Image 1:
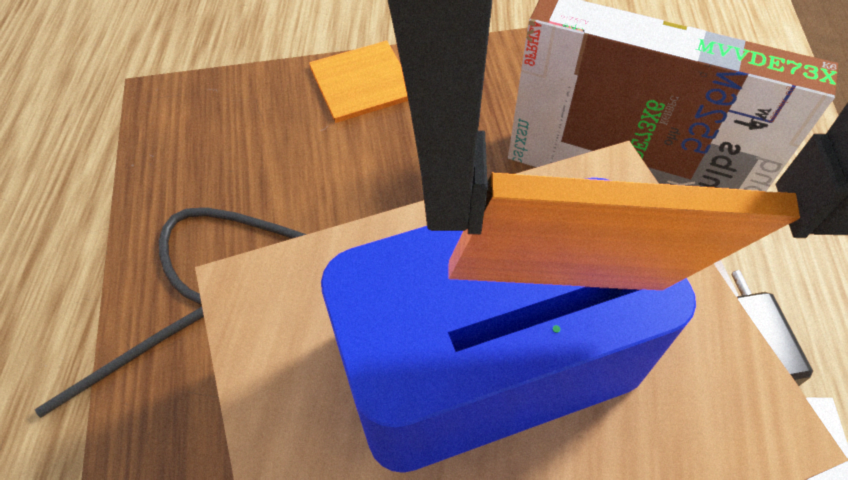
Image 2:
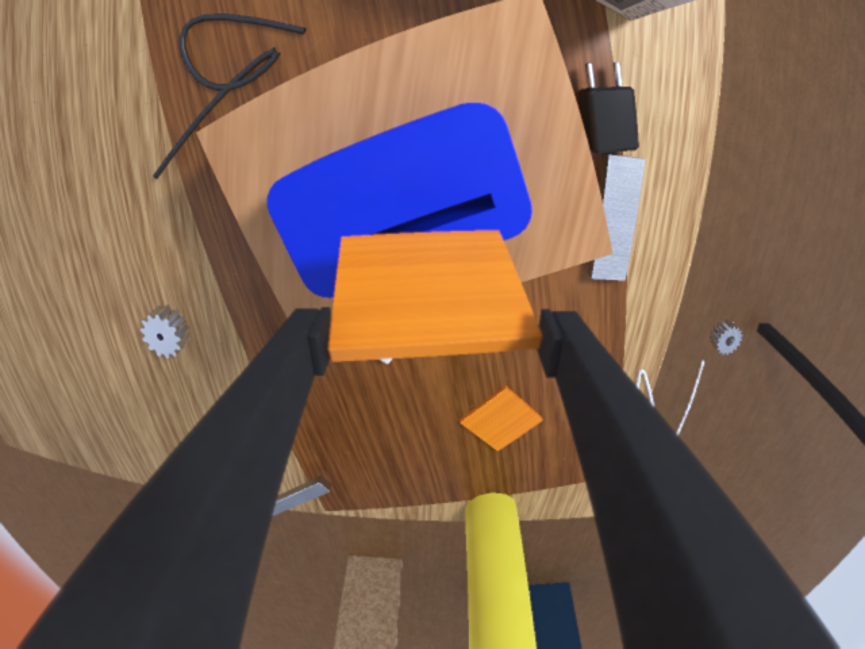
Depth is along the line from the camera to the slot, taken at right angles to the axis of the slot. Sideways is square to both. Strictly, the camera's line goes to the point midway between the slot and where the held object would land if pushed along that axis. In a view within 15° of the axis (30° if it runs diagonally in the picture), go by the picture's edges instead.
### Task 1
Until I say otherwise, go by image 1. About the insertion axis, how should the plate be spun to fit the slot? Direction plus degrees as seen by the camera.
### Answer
CCW 20.3°
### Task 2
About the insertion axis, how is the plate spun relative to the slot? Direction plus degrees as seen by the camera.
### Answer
CW 20.3°
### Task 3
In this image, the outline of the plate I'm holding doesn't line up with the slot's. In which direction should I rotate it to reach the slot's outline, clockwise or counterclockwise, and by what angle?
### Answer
Counterclockwise, 20.3°.
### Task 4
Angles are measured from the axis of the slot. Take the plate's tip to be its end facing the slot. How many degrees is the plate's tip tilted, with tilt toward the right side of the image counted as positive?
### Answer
-11.2°
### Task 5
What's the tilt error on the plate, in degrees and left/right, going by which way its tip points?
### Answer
11.2° left
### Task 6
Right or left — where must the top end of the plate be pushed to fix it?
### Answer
It must be pushed to the left.
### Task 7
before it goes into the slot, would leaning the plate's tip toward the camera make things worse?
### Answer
no
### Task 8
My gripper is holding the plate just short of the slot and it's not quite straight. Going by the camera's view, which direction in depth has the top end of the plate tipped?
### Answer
Toward the camera
